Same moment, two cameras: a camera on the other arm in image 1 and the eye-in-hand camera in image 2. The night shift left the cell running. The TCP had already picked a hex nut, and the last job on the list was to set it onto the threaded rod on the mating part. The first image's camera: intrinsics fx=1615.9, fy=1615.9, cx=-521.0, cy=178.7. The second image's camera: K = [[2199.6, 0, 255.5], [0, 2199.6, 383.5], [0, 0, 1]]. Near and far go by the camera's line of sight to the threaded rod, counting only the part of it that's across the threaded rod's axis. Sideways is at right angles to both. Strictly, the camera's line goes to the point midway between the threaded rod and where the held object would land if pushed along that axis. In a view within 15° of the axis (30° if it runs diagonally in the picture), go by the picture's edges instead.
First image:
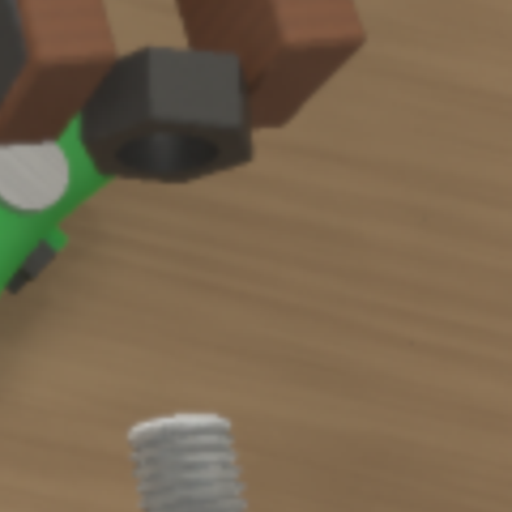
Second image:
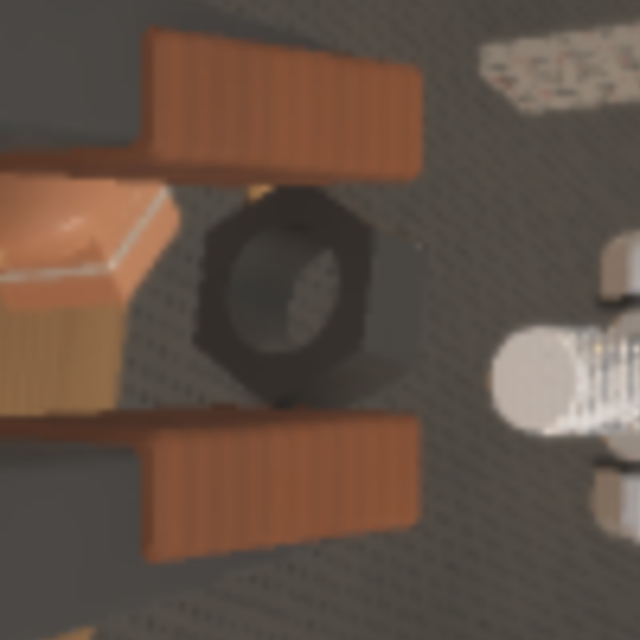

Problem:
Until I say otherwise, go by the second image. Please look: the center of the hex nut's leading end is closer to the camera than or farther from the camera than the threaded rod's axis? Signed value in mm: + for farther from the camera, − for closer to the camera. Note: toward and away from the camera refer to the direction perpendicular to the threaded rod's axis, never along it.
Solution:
0.4
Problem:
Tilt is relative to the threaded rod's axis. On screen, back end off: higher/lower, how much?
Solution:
Higher, 8°
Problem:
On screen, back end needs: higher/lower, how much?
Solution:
Lower, 8°
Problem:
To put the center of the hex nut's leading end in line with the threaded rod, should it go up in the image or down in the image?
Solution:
Down
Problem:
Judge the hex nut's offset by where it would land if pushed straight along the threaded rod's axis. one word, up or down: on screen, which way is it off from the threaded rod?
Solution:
up
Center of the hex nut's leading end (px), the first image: [166, 153]
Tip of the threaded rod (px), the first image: [177, 427]
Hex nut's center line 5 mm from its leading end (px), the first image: [164, 101]
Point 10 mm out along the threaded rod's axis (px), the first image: [153, 309]
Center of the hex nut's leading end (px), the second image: [340, 309]
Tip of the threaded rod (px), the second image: [533, 379]
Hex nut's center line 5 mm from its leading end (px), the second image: [297, 293]
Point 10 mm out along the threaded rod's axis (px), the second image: [460, 376]
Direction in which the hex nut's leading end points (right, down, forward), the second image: [0.57, 0.16, 0.81]
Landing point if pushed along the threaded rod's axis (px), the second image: [532, 325]
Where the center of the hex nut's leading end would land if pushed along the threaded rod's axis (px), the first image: [225, 427]
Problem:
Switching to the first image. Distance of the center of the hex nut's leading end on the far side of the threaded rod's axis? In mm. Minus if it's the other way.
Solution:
1.9
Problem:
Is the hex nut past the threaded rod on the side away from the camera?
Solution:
Yes
